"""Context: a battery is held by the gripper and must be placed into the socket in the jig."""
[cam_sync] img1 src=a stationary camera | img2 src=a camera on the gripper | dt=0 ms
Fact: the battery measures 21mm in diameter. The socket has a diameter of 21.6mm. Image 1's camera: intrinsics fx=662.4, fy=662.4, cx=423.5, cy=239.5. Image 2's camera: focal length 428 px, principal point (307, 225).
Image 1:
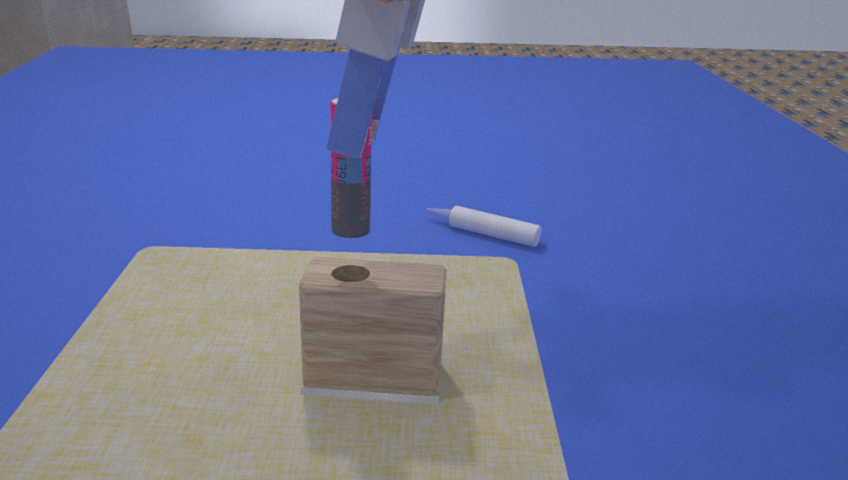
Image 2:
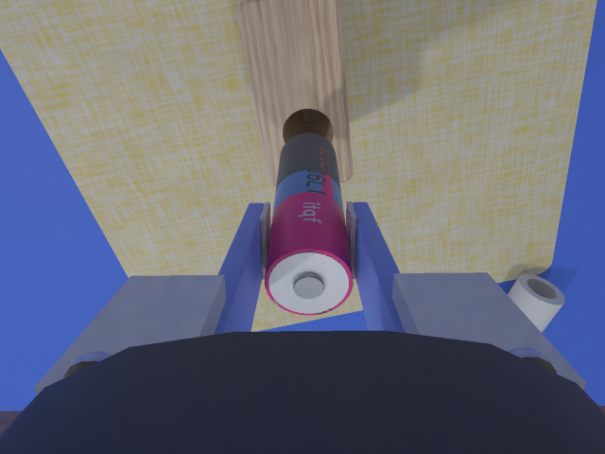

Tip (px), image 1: (350, 230)
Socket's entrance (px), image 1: (350, 273)
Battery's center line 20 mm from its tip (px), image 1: (351, 196)
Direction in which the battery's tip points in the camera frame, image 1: [-0.05, 0.92, 0.40]
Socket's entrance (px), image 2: (308, 133)
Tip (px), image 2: (308, 159)
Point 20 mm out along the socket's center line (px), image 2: (308, 153)
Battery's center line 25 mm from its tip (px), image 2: (308, 191)
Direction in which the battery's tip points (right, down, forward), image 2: [0.00, -0.55, 0.83]
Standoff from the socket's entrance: 25.6 mm
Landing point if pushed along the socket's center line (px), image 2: (308, 133)
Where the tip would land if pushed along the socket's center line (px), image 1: (351, 273)

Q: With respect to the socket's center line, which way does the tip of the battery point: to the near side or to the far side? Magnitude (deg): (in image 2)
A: Far side, 1°
